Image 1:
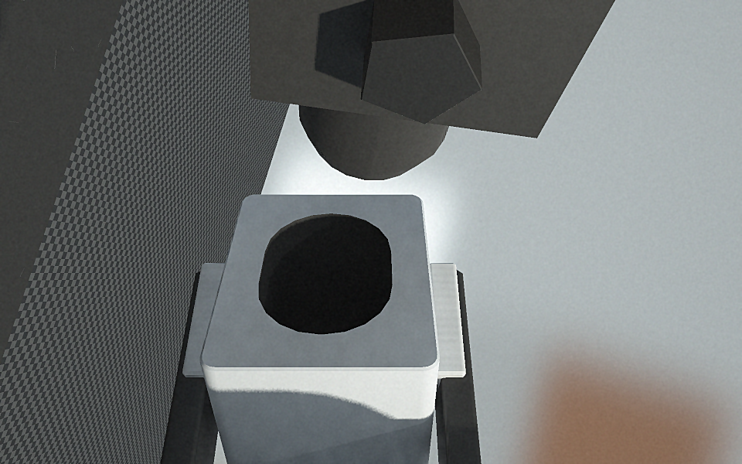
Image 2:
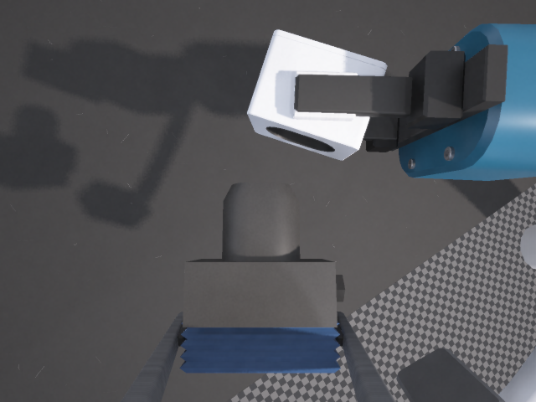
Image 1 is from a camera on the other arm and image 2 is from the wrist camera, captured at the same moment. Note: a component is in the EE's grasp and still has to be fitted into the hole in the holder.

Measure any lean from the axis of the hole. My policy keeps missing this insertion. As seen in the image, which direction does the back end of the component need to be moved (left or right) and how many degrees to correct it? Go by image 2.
Left, 18 degrees

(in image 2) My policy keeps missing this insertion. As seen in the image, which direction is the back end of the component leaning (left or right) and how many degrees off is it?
Right, 18 degrees

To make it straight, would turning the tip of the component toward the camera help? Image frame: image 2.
Yes

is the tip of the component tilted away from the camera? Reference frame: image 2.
yes

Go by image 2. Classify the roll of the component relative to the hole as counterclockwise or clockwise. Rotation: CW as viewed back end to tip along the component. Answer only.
Clockwise

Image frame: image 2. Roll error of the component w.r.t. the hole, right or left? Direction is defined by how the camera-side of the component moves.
Right

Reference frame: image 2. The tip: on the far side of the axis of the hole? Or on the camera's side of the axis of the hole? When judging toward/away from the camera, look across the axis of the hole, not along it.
Camera's side

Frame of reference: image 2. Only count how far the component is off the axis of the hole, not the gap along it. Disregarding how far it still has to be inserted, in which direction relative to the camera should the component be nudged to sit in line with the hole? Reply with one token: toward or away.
away
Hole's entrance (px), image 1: [326, 267]
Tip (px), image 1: [369, 119]
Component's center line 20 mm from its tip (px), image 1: [390, 19]
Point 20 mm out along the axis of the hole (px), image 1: [321, 171]
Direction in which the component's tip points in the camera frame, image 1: [-0.14, 0.52, 0.84]
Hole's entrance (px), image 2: [300, 139]
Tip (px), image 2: [261, 186]
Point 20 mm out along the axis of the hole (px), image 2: [285, 184]
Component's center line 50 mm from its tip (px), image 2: [260, 315]
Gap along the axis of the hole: 24.0 mm
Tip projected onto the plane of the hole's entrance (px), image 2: [280, 129]
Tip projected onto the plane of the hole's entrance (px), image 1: [369, 235]

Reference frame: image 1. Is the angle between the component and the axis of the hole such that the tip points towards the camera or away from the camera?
Away
